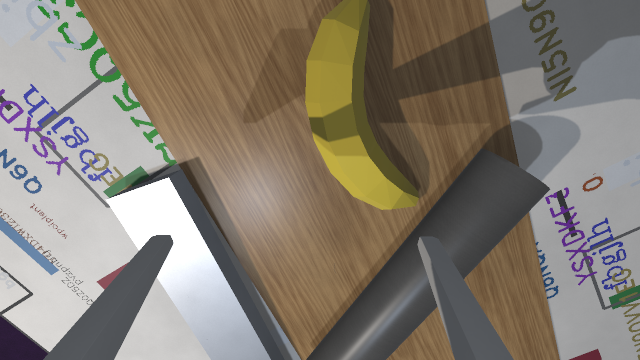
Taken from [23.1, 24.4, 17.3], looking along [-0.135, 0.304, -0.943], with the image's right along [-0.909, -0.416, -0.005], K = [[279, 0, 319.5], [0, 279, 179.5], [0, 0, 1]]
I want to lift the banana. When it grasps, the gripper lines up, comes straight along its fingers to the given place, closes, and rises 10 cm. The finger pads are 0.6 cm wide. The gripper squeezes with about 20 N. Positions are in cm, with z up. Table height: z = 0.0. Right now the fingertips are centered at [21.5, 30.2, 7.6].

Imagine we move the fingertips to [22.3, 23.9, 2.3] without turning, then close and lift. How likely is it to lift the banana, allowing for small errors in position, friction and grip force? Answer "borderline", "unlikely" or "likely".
borderline

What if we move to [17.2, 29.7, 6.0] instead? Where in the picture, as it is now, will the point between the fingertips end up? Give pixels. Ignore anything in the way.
[388, 247]

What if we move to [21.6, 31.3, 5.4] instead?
[289, 232]

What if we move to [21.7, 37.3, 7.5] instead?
[235, 354]
